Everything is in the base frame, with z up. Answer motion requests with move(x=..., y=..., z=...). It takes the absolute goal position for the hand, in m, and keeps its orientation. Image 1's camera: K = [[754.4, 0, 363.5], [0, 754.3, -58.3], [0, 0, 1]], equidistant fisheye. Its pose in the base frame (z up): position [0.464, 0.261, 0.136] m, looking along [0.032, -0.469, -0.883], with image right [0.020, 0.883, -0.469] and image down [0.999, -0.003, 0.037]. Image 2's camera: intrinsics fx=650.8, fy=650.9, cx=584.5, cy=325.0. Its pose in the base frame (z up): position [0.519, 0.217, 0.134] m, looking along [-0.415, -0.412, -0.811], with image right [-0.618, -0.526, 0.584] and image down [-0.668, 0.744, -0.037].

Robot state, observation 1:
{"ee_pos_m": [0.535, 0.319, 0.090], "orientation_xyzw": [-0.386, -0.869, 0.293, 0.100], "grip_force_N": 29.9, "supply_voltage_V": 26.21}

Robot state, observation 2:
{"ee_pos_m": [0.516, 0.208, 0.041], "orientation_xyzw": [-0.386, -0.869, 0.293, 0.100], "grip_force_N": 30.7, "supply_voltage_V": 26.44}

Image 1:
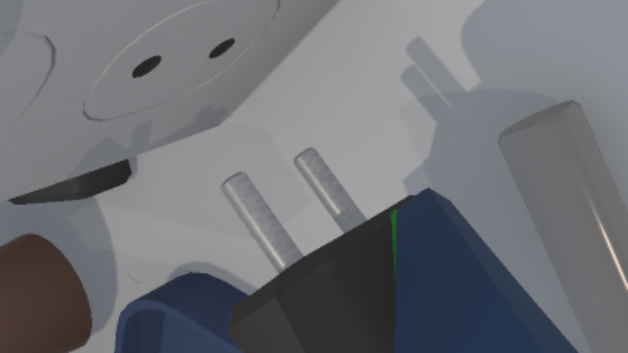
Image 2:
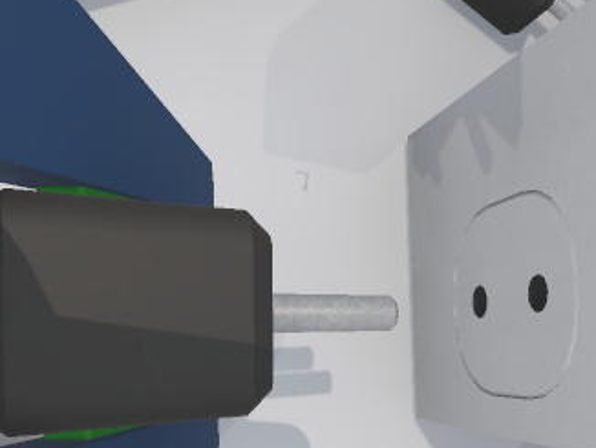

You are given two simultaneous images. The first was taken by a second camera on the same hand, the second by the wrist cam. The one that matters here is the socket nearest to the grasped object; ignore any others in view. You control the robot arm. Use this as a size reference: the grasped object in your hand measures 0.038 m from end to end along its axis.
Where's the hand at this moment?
[0.516, 0.208, 0.041]
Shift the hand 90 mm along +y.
move(x=0.516, y=0.298, z=0.041)
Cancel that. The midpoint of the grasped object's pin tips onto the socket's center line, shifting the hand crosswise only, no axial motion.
move(x=0.518, y=0.206, z=0.039)
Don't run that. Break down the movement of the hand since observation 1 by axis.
[-0.019, -0.111, -0.049]
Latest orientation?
[-0.386, -0.869, 0.293, 0.100]
